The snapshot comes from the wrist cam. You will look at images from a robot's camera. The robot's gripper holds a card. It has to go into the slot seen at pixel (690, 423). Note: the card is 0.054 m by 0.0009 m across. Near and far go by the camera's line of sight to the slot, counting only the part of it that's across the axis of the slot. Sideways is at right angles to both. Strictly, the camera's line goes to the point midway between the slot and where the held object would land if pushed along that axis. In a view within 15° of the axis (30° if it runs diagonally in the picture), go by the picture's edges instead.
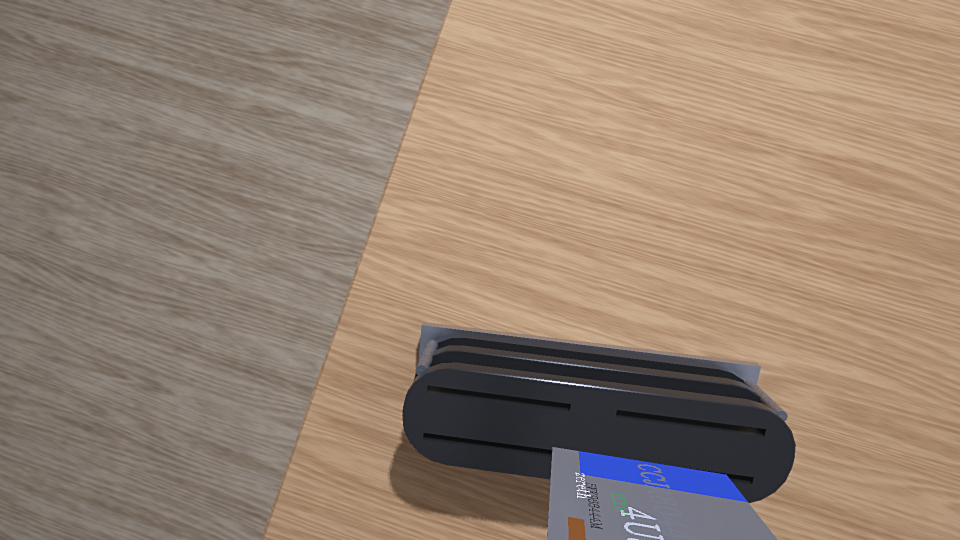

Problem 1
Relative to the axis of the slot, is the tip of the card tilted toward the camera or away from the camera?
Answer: away
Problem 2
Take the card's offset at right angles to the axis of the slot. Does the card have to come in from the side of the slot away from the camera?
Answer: No
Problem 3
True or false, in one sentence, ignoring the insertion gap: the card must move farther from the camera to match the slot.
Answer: True, it must move farther from the camera.
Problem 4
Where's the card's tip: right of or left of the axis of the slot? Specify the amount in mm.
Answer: left, 22.5 mm
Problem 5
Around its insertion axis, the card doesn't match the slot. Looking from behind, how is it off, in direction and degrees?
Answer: Counter-clockwise by 2°
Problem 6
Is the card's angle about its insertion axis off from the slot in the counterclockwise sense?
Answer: Yes.
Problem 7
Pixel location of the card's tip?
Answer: [636, 461]
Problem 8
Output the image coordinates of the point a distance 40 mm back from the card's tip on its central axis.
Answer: [659, 522]
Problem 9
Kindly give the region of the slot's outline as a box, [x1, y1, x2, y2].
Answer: [615, 409, 766, 436]
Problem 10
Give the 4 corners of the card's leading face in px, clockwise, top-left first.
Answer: [556, 447], [721, 473], [721, 476], [556, 450]
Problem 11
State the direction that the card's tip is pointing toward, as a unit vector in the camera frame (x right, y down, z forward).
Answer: [0.17, 0.00, 0.98]
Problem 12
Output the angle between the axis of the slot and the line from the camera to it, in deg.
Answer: 34 degrees
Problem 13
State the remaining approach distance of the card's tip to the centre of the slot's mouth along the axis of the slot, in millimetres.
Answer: 32.9 mm
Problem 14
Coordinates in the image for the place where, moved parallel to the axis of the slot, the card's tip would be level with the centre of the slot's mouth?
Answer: [616, 411]
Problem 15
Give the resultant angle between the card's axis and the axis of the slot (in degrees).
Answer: 14 degrees
